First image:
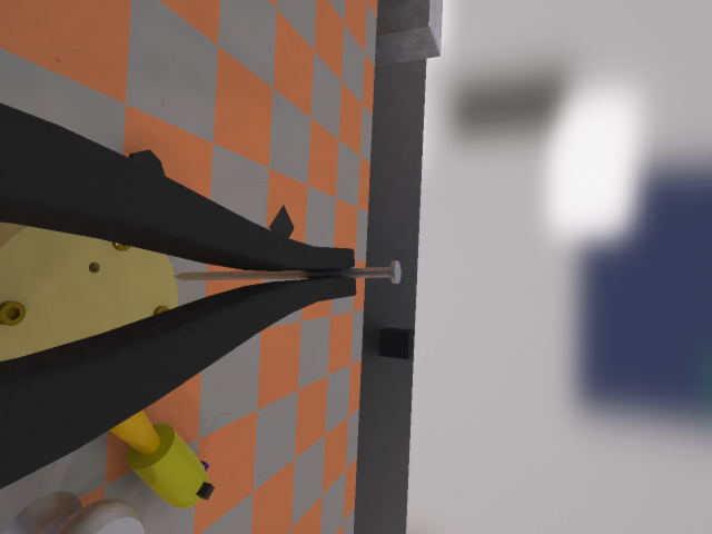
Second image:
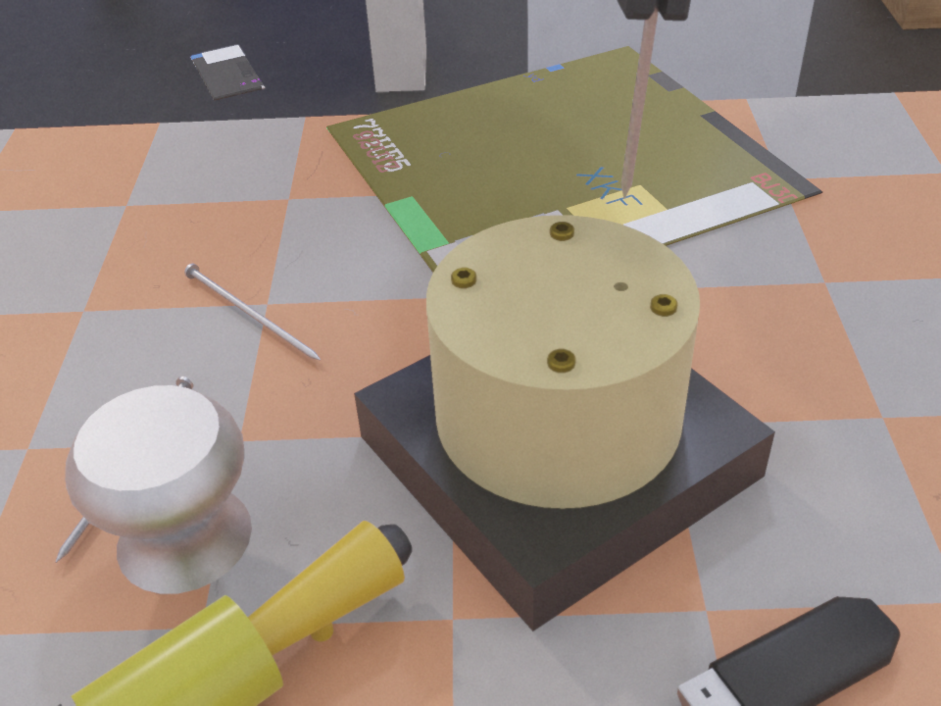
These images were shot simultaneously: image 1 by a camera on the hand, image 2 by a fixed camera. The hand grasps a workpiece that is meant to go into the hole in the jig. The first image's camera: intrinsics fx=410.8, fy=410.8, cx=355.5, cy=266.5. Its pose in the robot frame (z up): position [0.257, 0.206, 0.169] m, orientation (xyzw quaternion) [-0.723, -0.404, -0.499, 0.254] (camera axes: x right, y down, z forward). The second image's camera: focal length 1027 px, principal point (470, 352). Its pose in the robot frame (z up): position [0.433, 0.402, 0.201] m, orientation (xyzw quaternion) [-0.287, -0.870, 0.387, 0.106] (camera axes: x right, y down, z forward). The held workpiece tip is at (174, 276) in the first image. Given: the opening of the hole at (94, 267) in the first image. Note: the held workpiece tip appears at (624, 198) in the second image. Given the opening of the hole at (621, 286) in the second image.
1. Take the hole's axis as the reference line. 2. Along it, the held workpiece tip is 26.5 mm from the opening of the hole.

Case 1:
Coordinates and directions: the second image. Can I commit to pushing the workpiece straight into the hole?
No. Swing the workpiece's back end 3° left, pivoting on its tip. Shift the workpiece 0.7 mm right and 4.0 mm to the far side. Then slide it straight in.
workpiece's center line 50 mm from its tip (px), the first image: (341, 273)
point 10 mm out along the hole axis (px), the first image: (119, 268)
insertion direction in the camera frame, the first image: [-0.93, -0.04, 0.37]
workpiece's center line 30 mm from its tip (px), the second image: (644, 62)
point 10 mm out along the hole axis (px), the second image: (623, 251)
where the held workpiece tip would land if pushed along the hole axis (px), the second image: (616, 297)
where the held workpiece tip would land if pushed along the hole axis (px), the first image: (106, 272)
